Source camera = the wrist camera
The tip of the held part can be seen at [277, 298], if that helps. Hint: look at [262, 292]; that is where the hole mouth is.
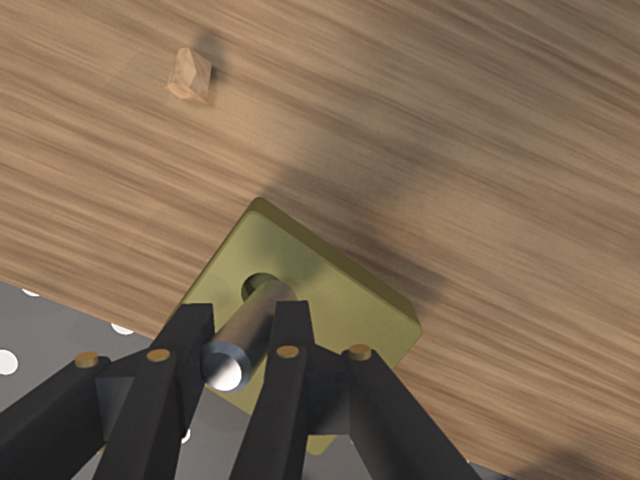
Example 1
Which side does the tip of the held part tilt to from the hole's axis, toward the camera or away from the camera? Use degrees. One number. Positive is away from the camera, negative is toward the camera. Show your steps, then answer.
Tip at [277, 298]
30 mm back along its center line: [244, 341]
If it were straight, that would be at [270, 341]
The difference has a component of 6.1 px away from the camera
At about 3.57 px/mm, that's 6.1 / 3.57 = 1.7 mm
Its back end leans asin(1.7 / 30) = 3° that way, so its tip points toward the camera
Answer: -3
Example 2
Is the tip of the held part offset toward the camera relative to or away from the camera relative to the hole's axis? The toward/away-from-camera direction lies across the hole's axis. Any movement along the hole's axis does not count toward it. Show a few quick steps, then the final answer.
Tip at [277, 298], hole at [262, 292]
Gap along the axis ≈ 12.1 mm
Pushed straight in, it lands at [280, 285]
Its miss has a component of 11.0 px toward the camera
Scale that way ≈ 2.91 px/mm
Offset = 11.0 / 2.91 = 3.8 mm
Answer: Toward
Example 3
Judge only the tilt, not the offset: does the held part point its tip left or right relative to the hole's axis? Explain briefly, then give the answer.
Tip at [277, 298]
30 mm back along its center line: [244, 341]
If it were straight, that would be at [270, 341]
The difference has a component of 25.6 px left
At about 3.91 px/mm, that's 25.6 / 3.91 = 6.5 mm
Its back end leans asin(6.5 / 30) = 13° that way, so its tip points right
Answer: Right
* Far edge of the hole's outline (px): [258, 312]
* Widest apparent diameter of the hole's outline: 43 px
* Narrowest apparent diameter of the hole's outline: 40 px
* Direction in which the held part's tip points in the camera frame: [0.22, -0.28, 0.94]
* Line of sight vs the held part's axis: 27°
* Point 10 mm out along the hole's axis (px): [259, 304]
